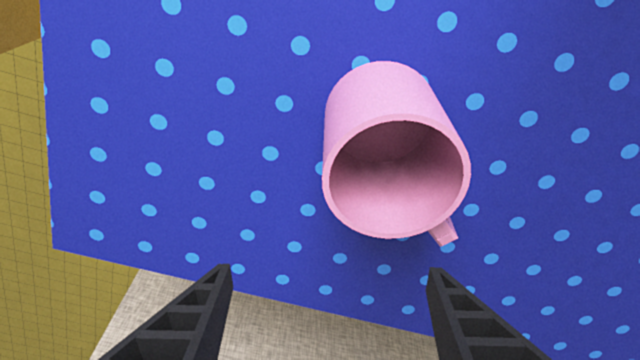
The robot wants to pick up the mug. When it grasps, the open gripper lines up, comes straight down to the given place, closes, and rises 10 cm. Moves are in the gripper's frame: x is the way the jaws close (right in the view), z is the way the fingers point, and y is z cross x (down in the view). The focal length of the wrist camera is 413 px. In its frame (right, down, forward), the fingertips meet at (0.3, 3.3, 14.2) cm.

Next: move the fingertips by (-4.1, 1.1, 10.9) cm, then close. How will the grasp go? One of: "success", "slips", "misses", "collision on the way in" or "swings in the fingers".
collision on the way in

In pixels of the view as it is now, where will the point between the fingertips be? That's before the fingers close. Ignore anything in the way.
(259, 152)

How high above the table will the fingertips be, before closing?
5.6 cm

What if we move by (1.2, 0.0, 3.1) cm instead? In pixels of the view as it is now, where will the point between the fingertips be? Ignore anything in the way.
(359, 222)
